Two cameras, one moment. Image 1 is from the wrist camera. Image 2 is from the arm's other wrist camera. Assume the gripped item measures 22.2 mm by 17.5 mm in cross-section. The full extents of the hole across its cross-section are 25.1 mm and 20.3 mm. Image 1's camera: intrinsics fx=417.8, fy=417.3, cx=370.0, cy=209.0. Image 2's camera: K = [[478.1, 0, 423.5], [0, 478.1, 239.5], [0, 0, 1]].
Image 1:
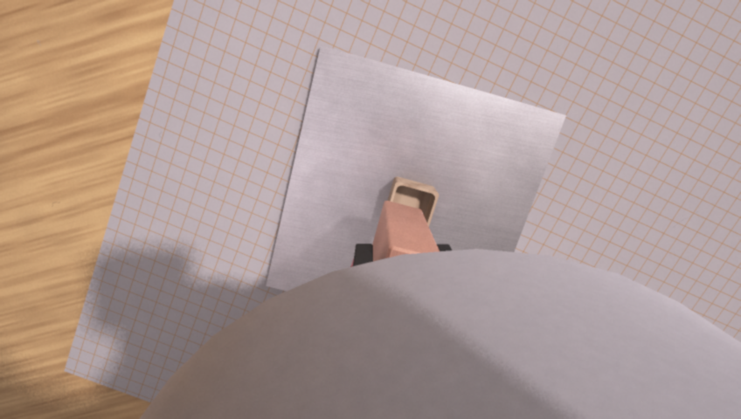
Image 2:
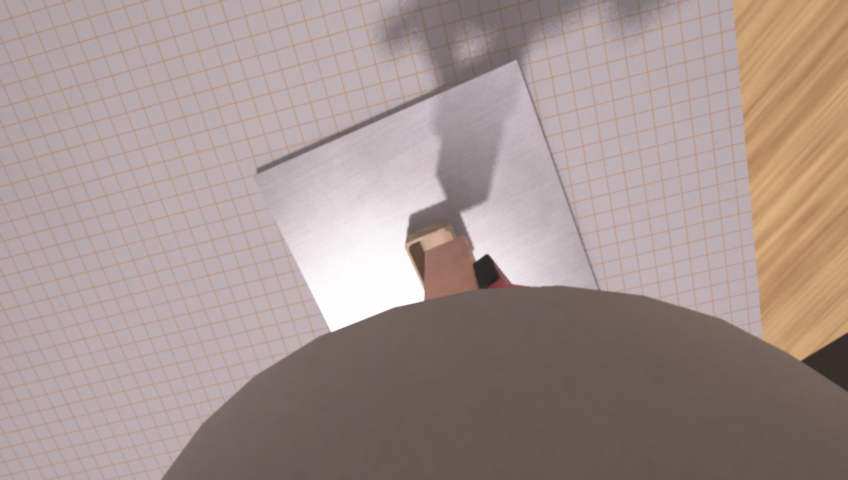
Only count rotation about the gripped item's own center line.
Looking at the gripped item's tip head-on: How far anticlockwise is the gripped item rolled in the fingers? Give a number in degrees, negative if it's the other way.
14

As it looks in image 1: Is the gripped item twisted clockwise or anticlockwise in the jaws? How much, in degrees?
14 degrees clockwise

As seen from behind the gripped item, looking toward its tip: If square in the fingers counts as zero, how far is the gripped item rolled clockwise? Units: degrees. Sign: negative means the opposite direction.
14
